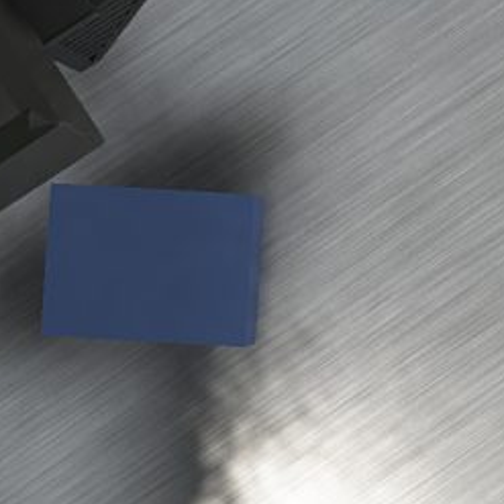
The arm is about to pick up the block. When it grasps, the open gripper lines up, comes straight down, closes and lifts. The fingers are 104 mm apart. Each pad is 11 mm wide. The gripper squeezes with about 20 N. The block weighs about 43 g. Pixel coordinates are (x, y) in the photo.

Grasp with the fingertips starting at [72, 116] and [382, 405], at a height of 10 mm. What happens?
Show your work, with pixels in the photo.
Way in: clear.
The fingers overlap it by 17 mm from their tips.
They meet a corner or a slope.
That's too steep for friction to hold.
Answer: It slips out as the fingers close.
